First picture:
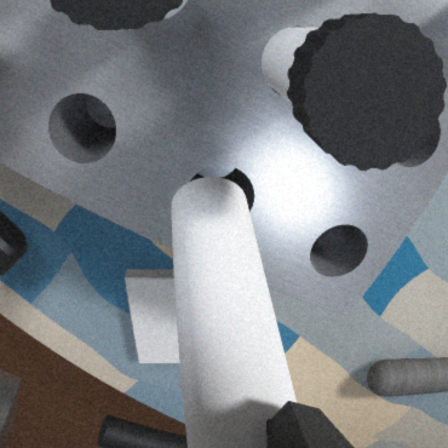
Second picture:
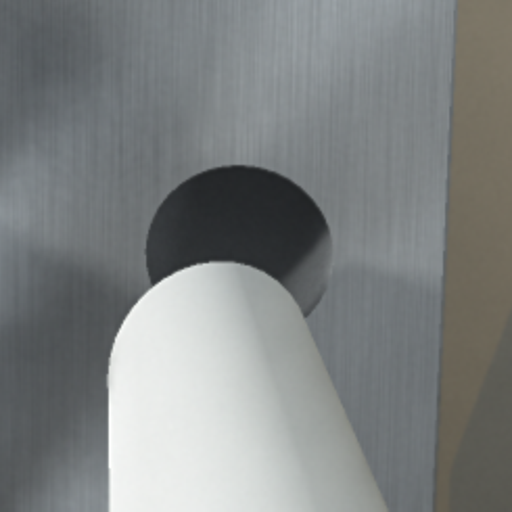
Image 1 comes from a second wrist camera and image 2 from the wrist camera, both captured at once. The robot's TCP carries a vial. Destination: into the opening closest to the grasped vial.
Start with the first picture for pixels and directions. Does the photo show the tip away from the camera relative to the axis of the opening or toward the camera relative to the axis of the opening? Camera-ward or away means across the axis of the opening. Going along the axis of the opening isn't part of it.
Toward
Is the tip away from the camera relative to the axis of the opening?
No
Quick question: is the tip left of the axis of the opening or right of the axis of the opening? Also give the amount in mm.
Left, 3 mm
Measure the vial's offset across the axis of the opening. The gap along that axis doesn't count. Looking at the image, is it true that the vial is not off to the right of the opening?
Yes
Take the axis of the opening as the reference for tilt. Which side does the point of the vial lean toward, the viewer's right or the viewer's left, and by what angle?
The viewer's left, 2°
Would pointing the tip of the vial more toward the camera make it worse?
Yes
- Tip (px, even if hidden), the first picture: (208, 203)
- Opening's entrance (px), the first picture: (220, 197)
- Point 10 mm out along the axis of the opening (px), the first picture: (222, 213)
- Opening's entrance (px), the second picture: (239, 254)
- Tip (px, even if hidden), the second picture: (210, 361)
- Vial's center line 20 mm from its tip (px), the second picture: (234, 470)
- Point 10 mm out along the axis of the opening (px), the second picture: (224, 312)
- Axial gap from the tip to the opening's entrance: 11 mm
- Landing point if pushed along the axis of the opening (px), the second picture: (227, 296)
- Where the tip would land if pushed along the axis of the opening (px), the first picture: (207, 187)
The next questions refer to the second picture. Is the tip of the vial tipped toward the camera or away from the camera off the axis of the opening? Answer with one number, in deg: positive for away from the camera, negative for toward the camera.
15
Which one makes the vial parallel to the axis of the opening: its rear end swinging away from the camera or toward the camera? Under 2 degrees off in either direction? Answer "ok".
Away
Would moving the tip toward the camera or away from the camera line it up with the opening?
Toward
